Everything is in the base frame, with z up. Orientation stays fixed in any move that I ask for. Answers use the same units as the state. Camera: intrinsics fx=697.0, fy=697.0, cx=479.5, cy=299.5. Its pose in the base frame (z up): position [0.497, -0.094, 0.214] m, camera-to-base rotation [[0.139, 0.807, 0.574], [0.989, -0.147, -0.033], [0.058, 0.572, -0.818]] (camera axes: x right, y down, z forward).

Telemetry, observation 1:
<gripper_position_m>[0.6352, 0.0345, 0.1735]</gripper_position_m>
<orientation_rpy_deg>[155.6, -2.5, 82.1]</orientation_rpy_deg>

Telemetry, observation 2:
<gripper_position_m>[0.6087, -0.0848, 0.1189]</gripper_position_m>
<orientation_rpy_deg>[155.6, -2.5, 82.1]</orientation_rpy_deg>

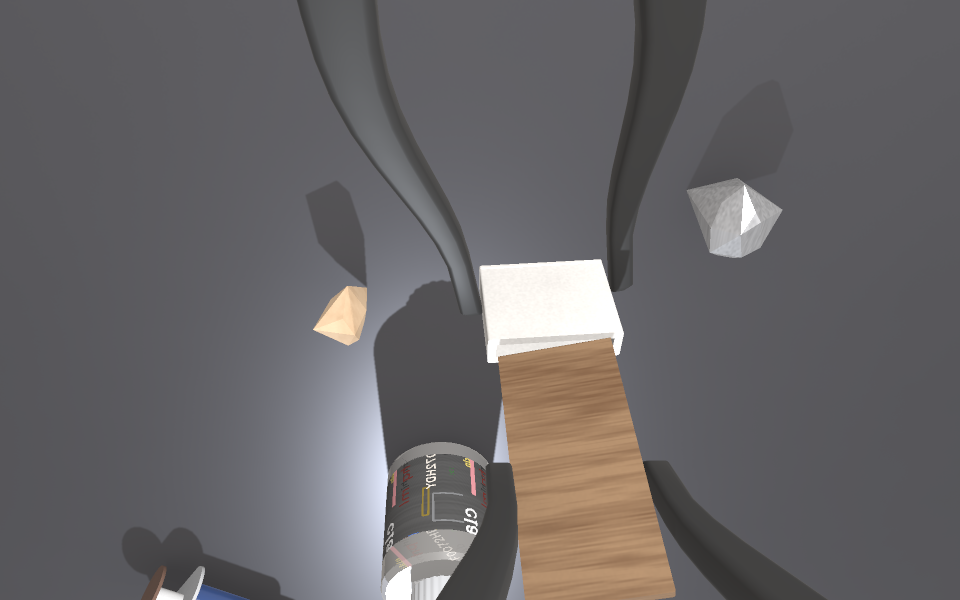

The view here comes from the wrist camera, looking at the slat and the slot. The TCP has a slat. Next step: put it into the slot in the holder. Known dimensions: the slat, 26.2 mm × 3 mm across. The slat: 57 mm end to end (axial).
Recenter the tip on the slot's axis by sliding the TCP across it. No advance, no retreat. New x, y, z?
[0.6083, -0.0845, 0.1190]
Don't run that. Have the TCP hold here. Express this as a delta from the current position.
[0.0000, 0.0000, 0.0000]
